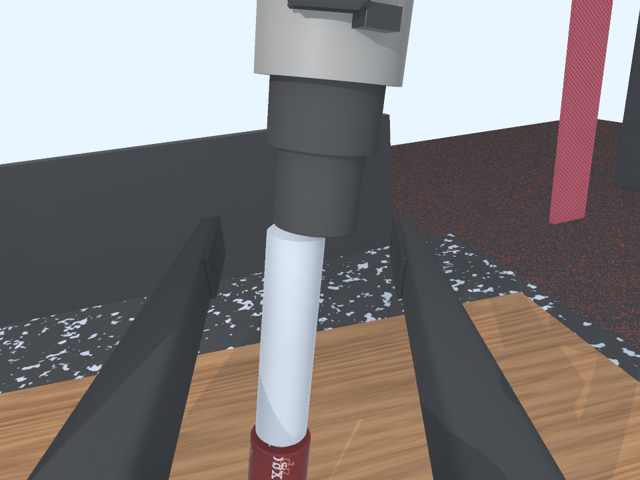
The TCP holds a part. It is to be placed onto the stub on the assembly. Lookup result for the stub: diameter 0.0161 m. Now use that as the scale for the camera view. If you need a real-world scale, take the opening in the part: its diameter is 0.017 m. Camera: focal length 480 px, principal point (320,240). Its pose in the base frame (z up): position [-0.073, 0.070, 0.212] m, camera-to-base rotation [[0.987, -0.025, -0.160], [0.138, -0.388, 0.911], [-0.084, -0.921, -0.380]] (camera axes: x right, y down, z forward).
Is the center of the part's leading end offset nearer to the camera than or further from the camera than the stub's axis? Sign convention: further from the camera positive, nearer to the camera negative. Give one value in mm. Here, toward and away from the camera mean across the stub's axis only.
-1
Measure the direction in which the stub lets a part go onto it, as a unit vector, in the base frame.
[-0.16, -0.10, -0.98]
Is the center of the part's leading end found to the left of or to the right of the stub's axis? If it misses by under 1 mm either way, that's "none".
Right
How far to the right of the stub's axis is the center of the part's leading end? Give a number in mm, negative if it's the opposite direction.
5
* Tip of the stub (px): (296,225)
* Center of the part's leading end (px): (315,224)
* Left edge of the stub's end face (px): (274,223)
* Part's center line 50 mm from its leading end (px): (333,24)
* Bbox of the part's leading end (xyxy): [273, 213, 356, 237]
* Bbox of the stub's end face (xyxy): [274, 219, 319, 232]
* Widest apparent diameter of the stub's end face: 44 px
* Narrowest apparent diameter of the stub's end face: 13 px
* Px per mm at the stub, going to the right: 3.7
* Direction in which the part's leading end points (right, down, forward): [-0.09, 0.95, 0.31]
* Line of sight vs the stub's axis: 73.6 degrees
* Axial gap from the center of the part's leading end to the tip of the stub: 1 mm
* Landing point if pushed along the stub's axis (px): (314,227)
